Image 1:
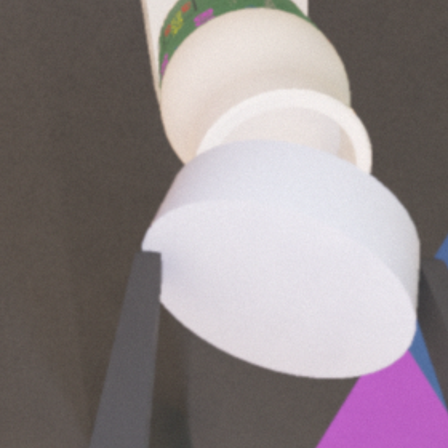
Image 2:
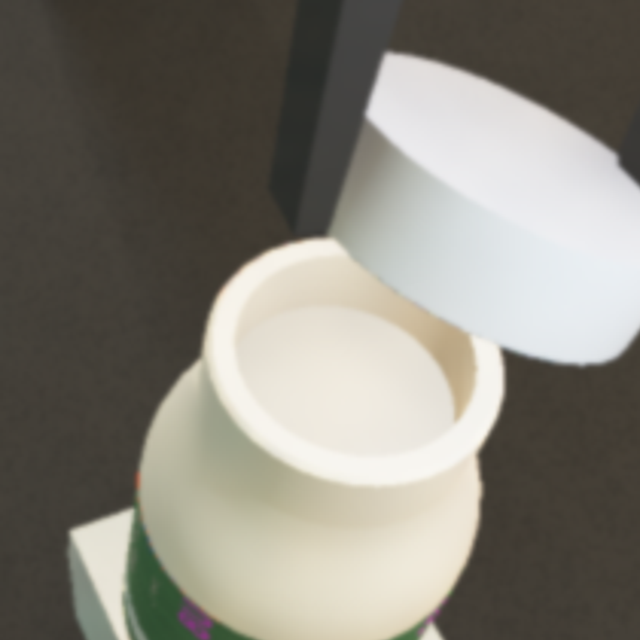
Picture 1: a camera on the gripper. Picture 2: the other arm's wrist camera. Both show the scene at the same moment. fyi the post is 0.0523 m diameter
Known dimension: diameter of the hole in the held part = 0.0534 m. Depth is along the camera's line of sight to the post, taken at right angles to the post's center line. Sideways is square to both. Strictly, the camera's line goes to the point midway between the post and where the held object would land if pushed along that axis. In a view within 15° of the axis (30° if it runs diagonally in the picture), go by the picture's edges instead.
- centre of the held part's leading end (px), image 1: [287, 234]
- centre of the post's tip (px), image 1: [284, 173]
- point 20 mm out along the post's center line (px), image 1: [301, 216]
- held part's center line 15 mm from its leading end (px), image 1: [271, 290]
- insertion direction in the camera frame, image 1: [-0.11, -0.41, 0.91]
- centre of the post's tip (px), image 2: [355, 351]
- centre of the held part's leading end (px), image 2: [461, 246]
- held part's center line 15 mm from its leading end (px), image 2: [512, 164]
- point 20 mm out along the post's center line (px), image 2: [379, 282]
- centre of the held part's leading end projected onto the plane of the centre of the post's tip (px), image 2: [408, 371]
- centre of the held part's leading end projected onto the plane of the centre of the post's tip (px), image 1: [259, 156]
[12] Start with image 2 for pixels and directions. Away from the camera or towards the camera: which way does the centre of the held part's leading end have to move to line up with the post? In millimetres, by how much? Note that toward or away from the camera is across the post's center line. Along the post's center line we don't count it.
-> 0 mm
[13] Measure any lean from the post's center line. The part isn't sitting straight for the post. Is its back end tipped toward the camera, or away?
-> Away
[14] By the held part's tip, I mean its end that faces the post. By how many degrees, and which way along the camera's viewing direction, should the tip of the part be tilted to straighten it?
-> 26.7° away from the camera
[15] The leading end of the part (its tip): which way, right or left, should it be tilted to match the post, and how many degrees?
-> Right, 9.6°
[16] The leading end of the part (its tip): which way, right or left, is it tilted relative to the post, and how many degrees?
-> Left, 9.6°
